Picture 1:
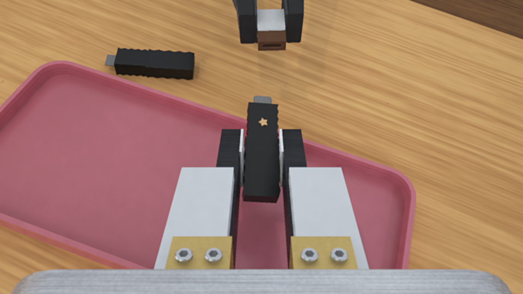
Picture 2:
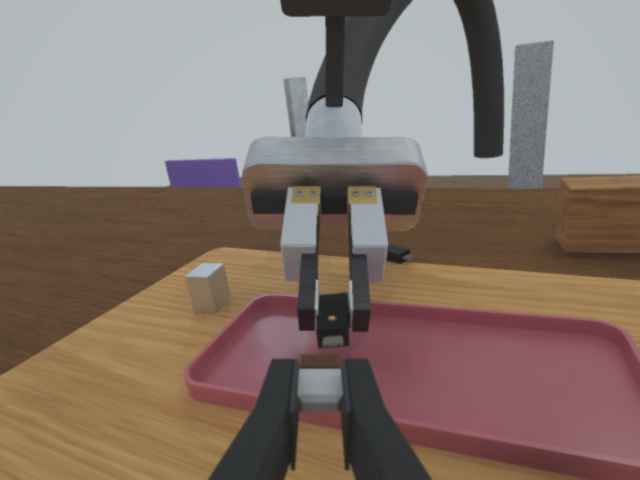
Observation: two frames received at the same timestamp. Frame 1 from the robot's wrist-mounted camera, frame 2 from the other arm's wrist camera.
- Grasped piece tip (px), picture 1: (262, 96)
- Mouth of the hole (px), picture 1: (272, 46)
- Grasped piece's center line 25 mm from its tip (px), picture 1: (261, 143)
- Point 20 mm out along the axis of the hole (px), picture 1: (273, 77)
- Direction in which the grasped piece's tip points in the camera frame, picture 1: [0.02, -0.89, 0.45]
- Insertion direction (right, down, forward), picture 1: [-0.03, -0.86, 0.50]
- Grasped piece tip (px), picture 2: (332, 344)
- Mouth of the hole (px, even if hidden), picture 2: (319, 362)
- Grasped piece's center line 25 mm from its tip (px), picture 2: (333, 320)
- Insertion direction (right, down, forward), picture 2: [0.00, 0.28, -0.96]
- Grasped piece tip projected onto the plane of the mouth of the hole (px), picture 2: (334, 380)
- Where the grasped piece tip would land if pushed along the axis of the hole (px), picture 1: (261, 57)
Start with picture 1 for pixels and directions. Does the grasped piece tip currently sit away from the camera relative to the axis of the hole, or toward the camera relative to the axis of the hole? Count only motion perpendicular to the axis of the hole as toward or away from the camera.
Away
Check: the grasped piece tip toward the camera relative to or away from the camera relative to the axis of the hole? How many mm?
7 mm away
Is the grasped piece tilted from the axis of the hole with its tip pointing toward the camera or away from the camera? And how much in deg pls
3.2° toward
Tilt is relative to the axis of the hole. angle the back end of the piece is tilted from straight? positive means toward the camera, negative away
-3.2°
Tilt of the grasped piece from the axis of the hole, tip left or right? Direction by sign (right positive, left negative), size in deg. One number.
2.8
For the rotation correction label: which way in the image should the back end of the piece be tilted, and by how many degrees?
Right, 2.8°
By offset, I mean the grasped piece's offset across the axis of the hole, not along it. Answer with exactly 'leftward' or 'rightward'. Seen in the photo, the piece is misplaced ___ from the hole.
leftward
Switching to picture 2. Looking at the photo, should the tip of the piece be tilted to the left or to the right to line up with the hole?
To the right.
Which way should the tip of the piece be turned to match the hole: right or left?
Right
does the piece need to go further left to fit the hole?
yes
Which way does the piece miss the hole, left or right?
right
